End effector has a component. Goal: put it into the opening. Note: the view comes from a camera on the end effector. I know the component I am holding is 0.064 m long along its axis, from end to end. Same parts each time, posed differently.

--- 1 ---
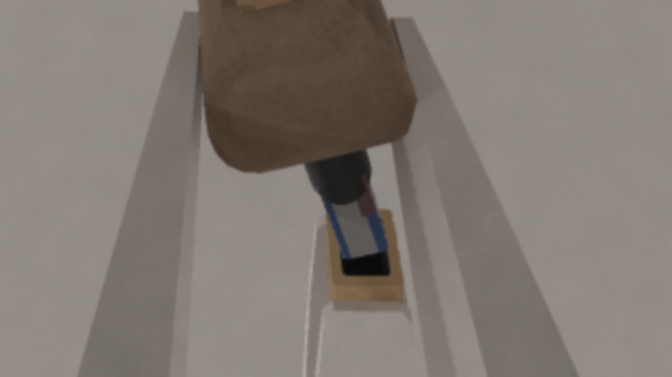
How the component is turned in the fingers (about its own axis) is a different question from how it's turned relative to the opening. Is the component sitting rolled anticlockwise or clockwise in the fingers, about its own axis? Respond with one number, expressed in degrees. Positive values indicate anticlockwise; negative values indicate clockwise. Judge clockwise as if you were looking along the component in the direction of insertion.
5
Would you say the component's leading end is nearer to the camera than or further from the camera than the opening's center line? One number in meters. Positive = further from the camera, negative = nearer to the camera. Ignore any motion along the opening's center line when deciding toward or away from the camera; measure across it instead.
-0.0046
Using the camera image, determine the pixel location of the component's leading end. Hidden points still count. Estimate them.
(360, 227)
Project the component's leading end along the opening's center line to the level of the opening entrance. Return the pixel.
(360, 269)

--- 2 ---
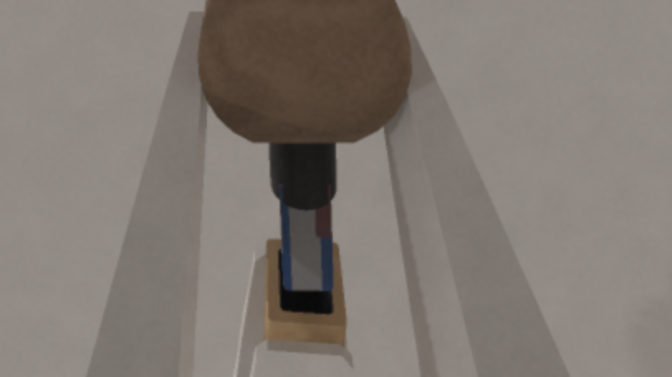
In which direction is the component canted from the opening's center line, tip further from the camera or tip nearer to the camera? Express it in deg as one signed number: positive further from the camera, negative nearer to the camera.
-14
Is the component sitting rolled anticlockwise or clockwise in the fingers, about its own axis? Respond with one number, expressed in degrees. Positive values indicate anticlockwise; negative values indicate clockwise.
0
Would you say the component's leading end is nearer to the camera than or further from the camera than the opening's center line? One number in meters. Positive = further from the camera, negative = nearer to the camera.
-0.0016
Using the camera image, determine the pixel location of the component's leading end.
(306, 267)
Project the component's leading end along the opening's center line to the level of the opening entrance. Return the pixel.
(305, 288)

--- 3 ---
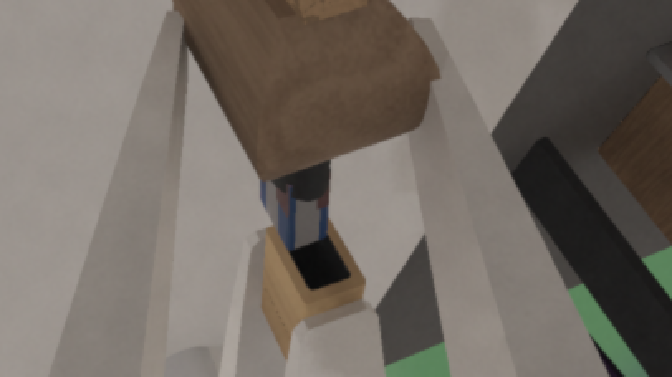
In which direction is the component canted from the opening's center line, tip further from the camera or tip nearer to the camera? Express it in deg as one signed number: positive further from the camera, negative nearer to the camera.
2
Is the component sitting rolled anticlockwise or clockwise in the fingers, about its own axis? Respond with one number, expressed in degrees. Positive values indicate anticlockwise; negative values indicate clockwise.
24
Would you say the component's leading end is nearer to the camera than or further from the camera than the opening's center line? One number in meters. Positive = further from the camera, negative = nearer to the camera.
0.0005
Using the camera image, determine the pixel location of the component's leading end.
(292, 218)
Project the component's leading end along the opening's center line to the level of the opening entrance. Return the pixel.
(289, 247)

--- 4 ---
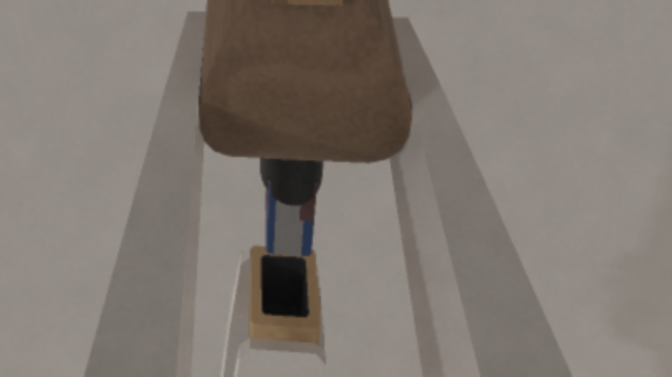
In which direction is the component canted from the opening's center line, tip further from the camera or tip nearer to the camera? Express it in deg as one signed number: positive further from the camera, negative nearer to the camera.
0
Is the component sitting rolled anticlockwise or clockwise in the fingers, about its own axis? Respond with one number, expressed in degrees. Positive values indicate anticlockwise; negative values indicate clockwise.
0
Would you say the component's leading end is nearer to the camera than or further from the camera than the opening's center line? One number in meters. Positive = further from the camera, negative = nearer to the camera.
0.0000
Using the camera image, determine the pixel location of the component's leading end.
(287, 227)
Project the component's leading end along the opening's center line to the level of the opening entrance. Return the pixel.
(284, 285)

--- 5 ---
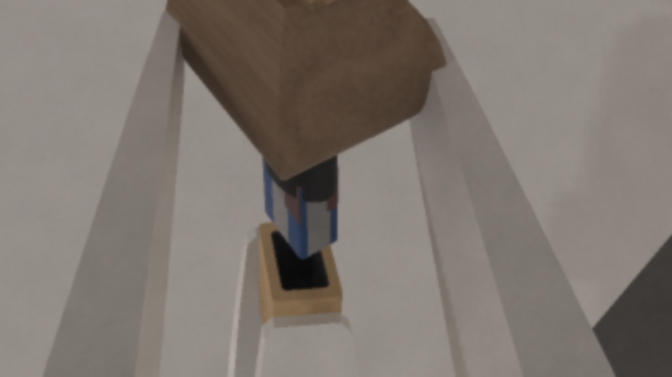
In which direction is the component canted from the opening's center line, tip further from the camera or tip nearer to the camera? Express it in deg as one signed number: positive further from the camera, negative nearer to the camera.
1
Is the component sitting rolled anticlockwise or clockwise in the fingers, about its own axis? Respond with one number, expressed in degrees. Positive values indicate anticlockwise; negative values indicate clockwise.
32
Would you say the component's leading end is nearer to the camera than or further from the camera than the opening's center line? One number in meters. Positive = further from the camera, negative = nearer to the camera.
-0.0001
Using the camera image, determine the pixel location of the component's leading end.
(300, 226)
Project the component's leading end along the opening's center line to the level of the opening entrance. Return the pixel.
(299, 258)

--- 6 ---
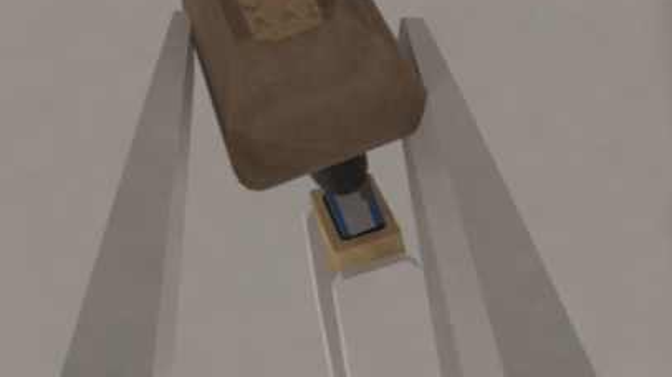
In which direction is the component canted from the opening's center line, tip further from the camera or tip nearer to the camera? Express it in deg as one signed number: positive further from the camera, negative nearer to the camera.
15
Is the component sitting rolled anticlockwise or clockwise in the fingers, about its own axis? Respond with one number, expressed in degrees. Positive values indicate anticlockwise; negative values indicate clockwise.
16
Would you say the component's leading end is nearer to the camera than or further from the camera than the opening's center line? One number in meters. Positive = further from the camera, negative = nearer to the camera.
-0.0023
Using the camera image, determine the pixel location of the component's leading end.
(352, 204)
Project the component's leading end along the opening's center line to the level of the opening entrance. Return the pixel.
(357, 220)

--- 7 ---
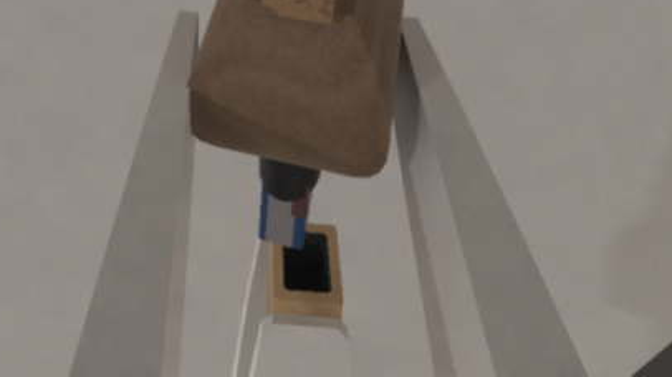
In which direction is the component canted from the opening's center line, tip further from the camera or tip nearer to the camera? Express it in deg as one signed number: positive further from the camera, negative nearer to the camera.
2
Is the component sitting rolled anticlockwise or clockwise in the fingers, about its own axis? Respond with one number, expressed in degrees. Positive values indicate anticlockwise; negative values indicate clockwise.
-11
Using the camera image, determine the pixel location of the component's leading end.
(285, 217)
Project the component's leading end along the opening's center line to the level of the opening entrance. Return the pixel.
(282, 258)

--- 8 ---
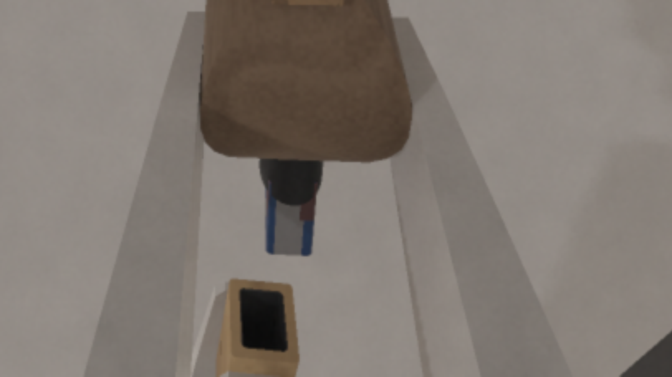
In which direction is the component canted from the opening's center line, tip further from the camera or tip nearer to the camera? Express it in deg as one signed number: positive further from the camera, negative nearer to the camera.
4
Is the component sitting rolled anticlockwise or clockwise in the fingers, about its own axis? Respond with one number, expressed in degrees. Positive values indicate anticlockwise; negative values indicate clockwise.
1
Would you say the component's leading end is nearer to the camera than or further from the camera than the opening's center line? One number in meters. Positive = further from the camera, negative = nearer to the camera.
0.0017
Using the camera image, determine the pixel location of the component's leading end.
(287, 227)
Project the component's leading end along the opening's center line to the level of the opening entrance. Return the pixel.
(269, 312)
